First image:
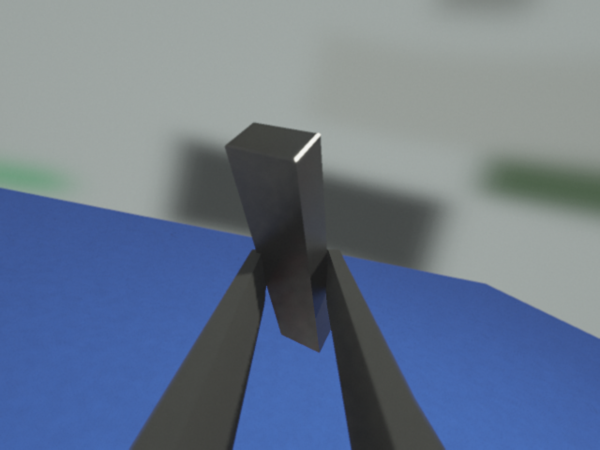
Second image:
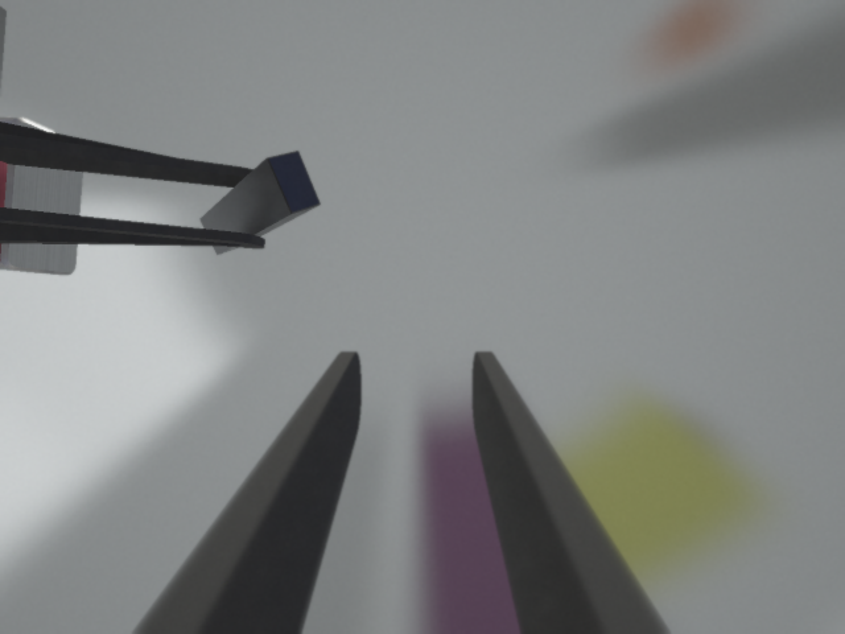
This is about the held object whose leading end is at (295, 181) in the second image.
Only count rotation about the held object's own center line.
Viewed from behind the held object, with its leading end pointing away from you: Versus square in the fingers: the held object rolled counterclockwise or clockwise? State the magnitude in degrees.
28 deg clockwise
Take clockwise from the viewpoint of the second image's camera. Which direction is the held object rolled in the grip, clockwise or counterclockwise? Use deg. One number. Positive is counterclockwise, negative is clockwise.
28
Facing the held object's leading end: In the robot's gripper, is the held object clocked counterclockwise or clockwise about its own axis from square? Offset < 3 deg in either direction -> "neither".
Counterclockwise
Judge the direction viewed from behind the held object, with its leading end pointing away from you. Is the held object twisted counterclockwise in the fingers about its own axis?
No
